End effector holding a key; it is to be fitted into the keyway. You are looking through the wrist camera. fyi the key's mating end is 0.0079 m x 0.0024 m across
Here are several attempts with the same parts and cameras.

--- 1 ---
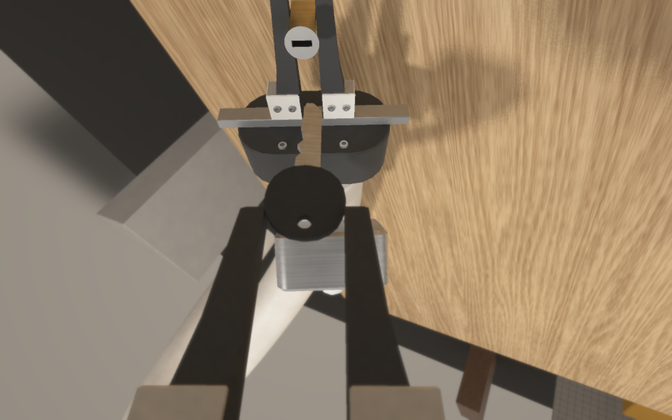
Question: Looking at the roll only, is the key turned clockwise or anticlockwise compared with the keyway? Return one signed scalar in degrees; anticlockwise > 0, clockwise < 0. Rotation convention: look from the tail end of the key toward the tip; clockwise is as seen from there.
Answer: -6
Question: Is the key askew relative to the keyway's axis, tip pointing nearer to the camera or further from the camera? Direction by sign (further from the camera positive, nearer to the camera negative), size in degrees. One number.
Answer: -4
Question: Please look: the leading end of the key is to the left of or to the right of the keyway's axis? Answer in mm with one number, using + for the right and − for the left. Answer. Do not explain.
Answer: 4
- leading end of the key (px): [310, 105]

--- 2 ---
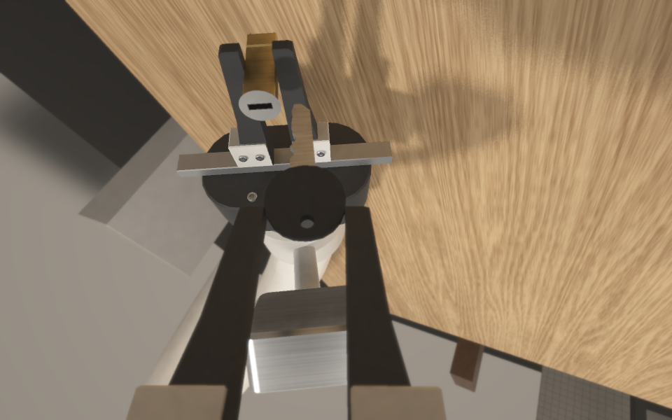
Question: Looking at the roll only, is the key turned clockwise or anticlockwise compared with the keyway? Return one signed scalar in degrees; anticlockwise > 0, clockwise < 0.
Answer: -3
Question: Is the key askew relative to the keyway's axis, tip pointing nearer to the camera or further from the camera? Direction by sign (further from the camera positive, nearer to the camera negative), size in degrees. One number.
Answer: 1
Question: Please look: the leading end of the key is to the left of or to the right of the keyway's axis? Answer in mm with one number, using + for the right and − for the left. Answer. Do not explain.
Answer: 13
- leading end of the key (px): [297, 106]

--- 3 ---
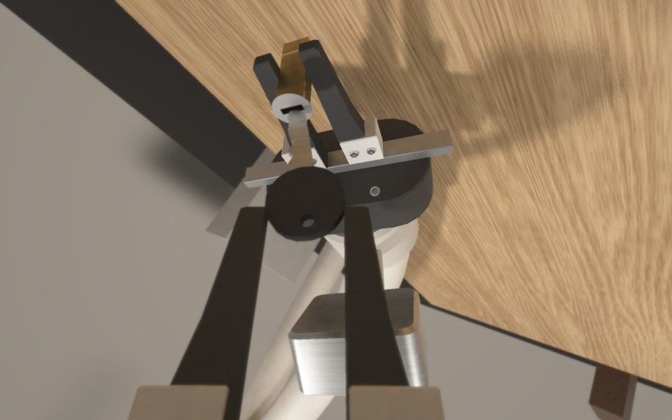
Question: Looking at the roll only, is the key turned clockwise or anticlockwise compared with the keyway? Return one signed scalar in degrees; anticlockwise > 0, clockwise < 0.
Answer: -11
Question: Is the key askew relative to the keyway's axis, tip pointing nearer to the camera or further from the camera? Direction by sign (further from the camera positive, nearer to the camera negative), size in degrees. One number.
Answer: 4
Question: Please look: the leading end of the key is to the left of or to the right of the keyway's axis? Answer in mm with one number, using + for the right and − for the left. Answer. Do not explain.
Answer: 1
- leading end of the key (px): [293, 113]

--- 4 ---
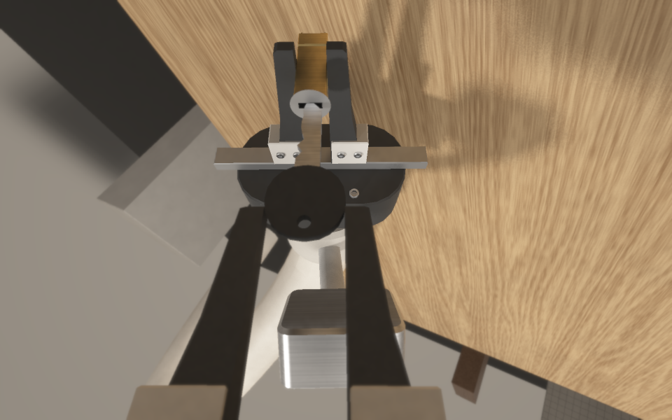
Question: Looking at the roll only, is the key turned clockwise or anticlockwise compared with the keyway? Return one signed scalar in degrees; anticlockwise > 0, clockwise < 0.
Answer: 0
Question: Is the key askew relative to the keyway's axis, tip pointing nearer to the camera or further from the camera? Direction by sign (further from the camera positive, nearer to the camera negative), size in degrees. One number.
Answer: 0
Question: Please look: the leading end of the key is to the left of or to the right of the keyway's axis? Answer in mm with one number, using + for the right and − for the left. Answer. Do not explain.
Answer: 0
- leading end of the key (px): [310, 105]

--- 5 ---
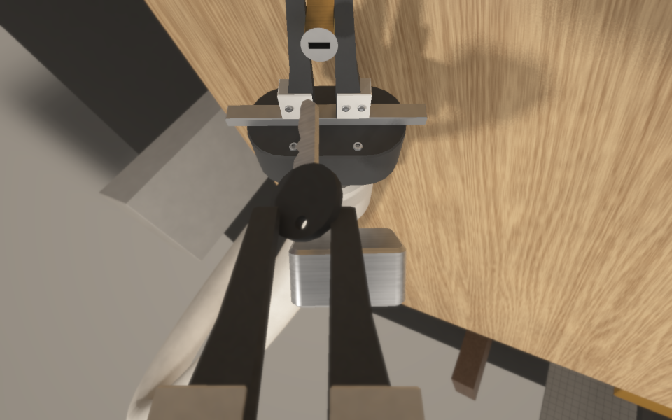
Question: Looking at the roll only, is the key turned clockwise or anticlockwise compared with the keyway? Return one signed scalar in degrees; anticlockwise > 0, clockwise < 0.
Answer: 29
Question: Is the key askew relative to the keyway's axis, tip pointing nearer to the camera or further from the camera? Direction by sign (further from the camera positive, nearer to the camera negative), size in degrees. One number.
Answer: -2
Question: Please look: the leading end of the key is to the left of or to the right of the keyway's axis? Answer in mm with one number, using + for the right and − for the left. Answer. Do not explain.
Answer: -3
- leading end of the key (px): [307, 102]

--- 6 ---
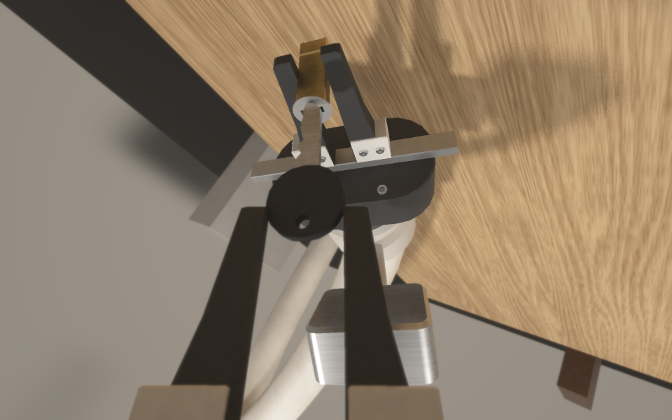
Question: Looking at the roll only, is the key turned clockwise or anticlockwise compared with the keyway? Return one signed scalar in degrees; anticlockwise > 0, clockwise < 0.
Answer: -1
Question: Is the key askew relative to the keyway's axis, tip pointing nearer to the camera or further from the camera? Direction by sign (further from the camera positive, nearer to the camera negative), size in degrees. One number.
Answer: 0
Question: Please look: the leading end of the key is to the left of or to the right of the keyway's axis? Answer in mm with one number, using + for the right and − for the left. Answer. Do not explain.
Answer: -1
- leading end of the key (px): [310, 105]

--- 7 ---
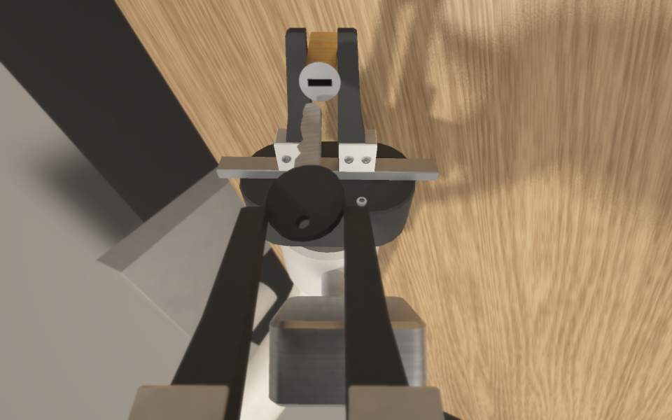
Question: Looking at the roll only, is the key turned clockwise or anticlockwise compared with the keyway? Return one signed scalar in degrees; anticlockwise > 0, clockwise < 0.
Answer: 11
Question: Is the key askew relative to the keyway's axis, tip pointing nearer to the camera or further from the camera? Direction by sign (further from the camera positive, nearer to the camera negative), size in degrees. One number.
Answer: -13
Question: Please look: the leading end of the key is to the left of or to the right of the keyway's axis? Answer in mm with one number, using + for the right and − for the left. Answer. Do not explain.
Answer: -2
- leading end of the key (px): [310, 105]

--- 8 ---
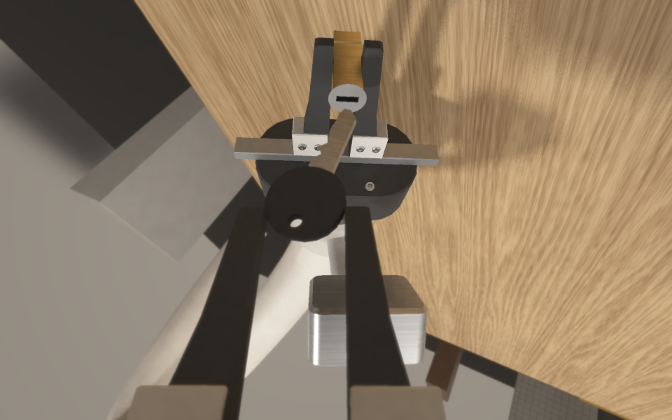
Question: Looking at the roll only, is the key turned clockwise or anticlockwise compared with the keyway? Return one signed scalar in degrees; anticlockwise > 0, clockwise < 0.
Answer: 9
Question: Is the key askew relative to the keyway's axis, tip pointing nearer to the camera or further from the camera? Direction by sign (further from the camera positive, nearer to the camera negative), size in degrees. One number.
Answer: 2
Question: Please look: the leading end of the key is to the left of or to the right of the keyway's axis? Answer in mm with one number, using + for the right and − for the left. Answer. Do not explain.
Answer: 0
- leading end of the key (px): [347, 112]
